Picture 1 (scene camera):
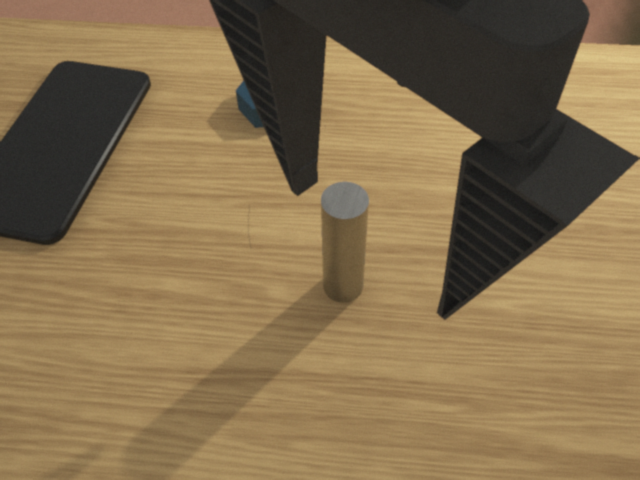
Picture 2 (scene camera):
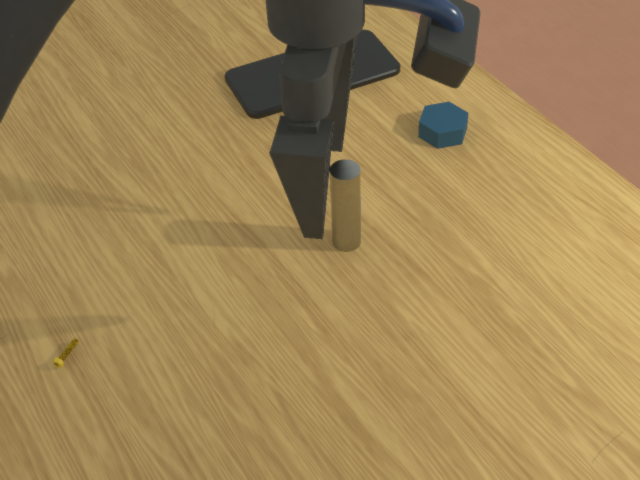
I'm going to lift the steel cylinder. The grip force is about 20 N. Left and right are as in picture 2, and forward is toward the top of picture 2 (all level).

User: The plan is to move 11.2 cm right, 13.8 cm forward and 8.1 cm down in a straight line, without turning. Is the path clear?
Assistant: No.
